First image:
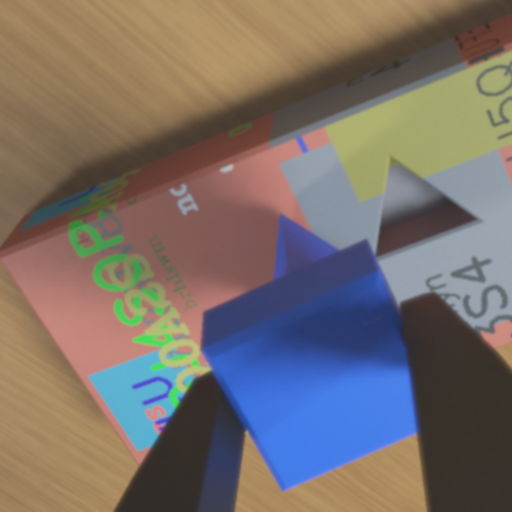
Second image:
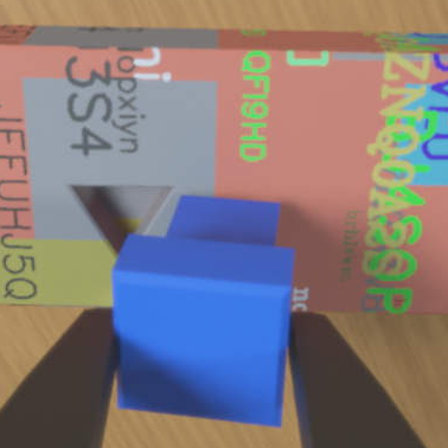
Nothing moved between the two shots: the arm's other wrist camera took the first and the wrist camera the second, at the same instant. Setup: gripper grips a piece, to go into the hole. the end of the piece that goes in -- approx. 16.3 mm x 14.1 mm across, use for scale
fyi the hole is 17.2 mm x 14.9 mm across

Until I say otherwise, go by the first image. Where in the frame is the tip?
x=305, y=263
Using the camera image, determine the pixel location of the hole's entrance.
x=414, y=214
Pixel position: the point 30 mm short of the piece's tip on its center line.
x=326, y=371
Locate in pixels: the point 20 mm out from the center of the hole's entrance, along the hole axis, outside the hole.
x=428, y=282
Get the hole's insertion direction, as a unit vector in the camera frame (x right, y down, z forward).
[0.01, -0.39, 0.92]
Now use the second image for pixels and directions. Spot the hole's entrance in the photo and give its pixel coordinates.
x=122, y=214
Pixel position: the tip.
x=229, y=223
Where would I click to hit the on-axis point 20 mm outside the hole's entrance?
x=106, y=278
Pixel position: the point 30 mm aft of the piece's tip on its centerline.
x=202, y=337
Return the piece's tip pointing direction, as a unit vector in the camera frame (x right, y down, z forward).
[0.15, -0.41, 0.90]
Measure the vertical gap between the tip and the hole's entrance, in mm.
3 mm
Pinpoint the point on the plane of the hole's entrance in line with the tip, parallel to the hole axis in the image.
x=229, y=216
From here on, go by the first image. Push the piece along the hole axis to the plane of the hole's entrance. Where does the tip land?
x=306, y=255
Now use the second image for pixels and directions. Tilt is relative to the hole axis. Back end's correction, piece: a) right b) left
a
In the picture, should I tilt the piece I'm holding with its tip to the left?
Yes
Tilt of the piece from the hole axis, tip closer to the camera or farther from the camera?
closer
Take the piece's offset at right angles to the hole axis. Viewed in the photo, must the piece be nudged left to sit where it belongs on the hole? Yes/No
Yes
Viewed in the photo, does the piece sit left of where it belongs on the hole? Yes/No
No
